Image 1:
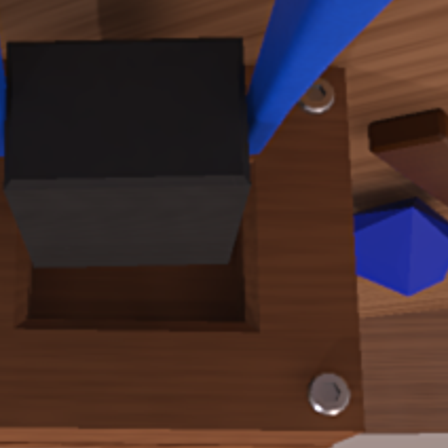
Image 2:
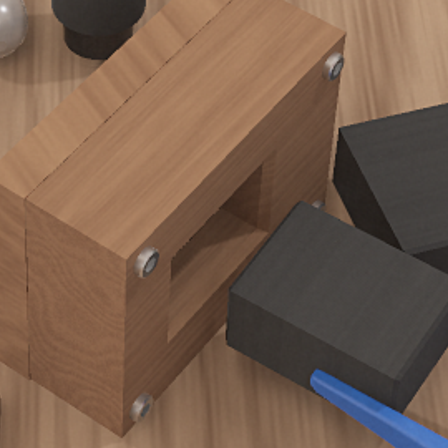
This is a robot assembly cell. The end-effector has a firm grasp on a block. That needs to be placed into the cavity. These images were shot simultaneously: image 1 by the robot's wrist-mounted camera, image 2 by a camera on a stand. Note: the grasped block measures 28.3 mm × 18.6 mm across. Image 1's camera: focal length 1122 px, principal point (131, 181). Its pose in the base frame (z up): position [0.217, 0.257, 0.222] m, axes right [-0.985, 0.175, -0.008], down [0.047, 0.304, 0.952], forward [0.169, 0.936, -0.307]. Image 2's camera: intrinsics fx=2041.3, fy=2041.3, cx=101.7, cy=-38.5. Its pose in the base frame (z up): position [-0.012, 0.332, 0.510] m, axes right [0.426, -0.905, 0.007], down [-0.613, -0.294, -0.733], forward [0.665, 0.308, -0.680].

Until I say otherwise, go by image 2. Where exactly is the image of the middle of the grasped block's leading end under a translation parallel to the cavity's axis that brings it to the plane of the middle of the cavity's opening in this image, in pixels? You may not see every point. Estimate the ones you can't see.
(225, 249)
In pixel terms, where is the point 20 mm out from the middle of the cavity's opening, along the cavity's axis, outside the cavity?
(302, 291)
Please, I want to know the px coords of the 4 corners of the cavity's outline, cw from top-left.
(271, 158), (264, 232), (173, 332), (176, 258)
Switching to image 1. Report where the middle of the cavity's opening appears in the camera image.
(137, 241)
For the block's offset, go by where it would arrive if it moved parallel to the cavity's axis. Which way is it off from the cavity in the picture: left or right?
Left
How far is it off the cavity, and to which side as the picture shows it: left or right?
2 mm to the left
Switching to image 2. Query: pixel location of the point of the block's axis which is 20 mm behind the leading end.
(344, 314)
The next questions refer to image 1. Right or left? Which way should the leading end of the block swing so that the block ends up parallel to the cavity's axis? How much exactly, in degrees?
3° left
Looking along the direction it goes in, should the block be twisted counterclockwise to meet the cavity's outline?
No.
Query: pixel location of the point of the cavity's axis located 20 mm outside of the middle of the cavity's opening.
(143, 204)
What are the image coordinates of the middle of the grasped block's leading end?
(130, 206)
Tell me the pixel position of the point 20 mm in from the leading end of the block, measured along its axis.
(128, 162)
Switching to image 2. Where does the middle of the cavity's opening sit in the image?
(222, 245)
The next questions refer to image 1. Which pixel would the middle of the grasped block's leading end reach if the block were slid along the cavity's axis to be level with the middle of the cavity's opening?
(128, 222)
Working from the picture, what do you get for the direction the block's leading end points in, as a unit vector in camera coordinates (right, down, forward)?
[0.01, 0.31, 0.95]
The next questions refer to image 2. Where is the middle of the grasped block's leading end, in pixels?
(260, 270)
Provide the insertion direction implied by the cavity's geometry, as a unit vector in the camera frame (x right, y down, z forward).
[-0.79, -0.42, 0.44]
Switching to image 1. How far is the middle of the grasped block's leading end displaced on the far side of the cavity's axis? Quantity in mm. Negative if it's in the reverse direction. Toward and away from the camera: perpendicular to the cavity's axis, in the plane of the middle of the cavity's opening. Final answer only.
3
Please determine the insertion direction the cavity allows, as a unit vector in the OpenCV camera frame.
[-0.04, 0.31, 0.95]
